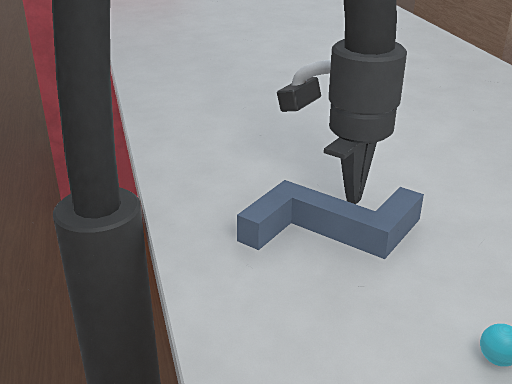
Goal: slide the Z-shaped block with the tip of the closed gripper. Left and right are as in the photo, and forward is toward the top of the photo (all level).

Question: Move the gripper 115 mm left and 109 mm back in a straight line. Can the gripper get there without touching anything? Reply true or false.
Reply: false
